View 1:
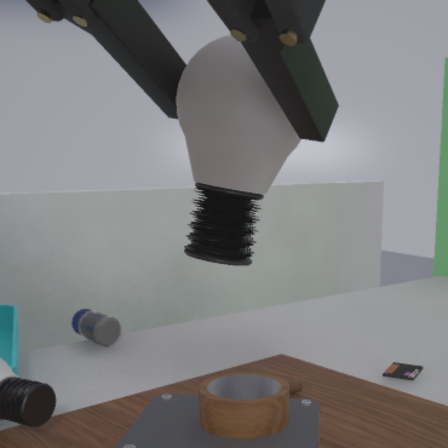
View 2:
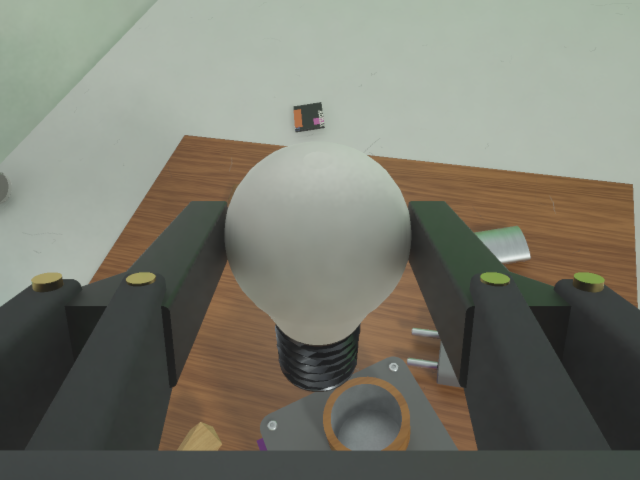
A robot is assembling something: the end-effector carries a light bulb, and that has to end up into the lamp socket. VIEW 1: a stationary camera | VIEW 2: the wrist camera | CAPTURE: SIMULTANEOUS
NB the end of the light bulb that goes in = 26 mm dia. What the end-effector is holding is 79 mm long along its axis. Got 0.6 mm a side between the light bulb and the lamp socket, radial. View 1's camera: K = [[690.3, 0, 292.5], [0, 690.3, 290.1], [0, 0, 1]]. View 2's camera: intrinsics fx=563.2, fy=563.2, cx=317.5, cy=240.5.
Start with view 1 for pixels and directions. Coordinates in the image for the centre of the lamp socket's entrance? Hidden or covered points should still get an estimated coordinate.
[244, 386]

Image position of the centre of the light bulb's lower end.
[217, 258]

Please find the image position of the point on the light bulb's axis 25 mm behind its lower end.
[229, 190]

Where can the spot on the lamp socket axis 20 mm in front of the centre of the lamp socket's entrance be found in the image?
[244, 333]

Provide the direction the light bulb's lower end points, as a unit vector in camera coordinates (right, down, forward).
[-0.18, 0.97, 0.16]

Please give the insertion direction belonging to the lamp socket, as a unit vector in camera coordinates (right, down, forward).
[-0.01, 0.98, 0.20]

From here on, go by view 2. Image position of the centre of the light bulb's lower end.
[317, 359]

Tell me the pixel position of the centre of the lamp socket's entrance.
[366, 417]

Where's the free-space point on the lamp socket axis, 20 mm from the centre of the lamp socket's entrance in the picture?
[362, 395]

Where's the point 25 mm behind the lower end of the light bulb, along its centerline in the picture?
[317, 310]

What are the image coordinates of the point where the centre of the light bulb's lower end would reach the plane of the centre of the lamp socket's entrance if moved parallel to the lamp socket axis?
[333, 413]

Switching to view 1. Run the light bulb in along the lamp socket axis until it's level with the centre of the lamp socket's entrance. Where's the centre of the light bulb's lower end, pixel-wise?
[219, 379]

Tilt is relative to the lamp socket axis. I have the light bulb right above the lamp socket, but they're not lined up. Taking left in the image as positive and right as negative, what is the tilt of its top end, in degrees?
-10°

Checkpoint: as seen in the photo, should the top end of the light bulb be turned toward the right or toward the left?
left

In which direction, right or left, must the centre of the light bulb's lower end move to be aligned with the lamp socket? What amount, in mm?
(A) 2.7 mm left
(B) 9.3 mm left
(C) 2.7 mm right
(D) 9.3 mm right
D

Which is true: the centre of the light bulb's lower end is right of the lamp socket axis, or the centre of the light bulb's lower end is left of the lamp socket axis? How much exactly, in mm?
9.3 mm left

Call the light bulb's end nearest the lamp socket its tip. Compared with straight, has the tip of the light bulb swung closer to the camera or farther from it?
closer

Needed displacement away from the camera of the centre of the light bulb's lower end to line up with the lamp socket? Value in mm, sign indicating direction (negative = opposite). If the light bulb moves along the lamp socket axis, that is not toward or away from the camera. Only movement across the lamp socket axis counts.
-8.5

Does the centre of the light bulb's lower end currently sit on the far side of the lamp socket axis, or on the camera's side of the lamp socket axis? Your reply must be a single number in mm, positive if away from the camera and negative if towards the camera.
8.5

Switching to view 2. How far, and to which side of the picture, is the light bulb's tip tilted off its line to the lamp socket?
9° to the left

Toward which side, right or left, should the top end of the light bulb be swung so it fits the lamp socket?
left
